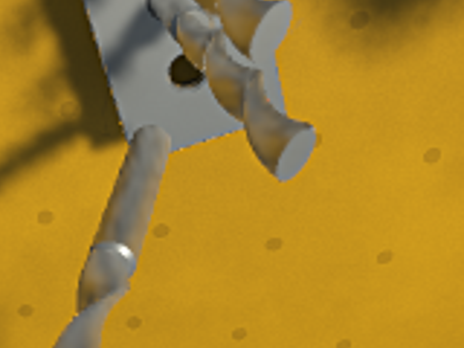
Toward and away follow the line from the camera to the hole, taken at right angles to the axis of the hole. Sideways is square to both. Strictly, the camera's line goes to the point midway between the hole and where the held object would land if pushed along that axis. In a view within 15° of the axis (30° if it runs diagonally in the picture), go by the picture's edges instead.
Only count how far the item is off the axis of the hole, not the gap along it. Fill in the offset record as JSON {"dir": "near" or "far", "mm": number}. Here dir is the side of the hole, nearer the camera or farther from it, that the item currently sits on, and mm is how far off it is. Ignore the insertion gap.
{"dir": "far", "mm": 1.8}

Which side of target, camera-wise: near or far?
Far.

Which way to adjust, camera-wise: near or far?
Near.

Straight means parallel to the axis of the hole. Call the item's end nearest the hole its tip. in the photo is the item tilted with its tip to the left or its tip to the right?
right

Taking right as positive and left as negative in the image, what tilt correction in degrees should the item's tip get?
-18.6°

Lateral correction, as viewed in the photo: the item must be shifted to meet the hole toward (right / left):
Right

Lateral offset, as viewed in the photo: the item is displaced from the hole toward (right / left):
Left

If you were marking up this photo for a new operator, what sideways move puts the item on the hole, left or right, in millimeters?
Right, 13.4 mm
